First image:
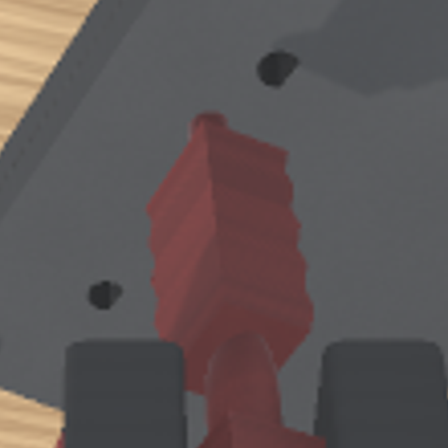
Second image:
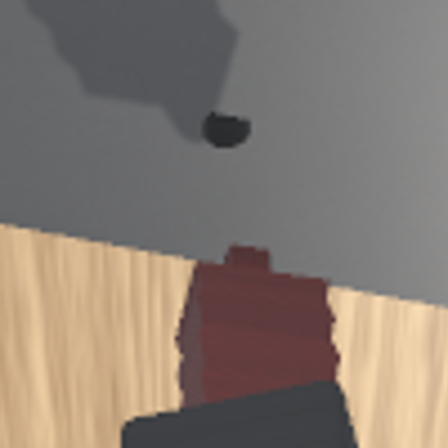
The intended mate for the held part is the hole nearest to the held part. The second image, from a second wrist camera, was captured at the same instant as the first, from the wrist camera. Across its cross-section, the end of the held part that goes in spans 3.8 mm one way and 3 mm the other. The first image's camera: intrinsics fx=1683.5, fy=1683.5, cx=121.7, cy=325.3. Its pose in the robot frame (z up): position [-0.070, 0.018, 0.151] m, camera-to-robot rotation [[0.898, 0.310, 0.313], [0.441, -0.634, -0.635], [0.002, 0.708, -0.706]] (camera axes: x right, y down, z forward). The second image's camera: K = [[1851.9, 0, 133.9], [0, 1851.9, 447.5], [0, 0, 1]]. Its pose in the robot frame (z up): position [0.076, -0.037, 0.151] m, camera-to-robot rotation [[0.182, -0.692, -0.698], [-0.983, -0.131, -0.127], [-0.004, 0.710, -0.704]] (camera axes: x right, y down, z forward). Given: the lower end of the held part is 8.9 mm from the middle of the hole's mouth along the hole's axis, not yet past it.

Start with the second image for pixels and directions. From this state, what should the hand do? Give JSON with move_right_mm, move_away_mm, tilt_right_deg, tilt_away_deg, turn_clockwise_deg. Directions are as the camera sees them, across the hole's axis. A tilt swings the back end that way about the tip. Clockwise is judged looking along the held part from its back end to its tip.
{"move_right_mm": -1.2, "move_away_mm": -6.9, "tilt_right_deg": -1, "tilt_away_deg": 2, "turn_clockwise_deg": 3}
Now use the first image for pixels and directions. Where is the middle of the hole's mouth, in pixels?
(278, 69)
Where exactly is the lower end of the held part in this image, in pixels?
(209, 126)
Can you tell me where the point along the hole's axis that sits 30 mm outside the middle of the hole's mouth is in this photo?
(303, 287)
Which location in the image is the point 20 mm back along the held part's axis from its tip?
(227, 280)
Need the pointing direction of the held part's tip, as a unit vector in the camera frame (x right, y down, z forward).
[-0.04, -0.72, 0.69]
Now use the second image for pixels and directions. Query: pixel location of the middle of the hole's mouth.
(226, 128)
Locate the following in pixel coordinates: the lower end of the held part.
(247, 256)
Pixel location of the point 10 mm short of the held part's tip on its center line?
(253, 331)
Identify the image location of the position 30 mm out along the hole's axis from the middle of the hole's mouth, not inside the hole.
(238, 367)
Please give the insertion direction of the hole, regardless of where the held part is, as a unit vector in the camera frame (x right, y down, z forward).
[0.00, -0.71, 0.70]
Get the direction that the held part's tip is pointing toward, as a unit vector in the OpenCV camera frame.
[0.00, -0.68, 0.73]
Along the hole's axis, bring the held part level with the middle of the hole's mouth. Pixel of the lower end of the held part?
(243, 191)
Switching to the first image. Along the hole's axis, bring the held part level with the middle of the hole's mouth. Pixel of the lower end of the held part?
(205, 68)
